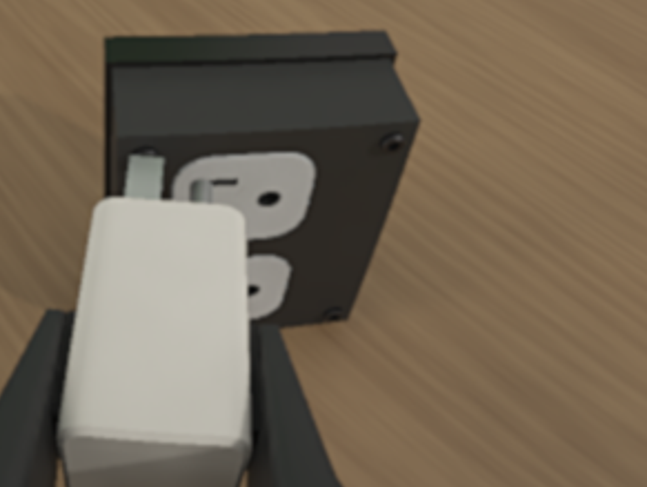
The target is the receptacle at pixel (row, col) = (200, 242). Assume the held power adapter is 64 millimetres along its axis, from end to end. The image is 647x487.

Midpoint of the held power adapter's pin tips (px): (171, 183)
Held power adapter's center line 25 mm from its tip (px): (164, 281)
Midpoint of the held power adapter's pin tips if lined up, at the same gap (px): (245, 213)
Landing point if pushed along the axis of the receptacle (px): (169, 170)
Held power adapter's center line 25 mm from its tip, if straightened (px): (187, 285)

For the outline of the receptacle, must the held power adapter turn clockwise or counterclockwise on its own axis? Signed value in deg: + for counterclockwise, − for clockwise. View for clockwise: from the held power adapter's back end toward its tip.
0

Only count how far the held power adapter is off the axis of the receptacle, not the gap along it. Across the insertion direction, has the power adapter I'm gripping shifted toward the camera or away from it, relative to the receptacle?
It has shifted toward the camera.

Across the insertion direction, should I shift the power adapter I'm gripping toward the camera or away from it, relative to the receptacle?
I should shift it away from the camera.

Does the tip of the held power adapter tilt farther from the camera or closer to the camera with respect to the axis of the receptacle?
Farther

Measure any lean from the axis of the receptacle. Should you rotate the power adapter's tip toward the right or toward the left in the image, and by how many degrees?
Toward the left, 8°

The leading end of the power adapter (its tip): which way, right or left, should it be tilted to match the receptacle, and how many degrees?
Left, 8°
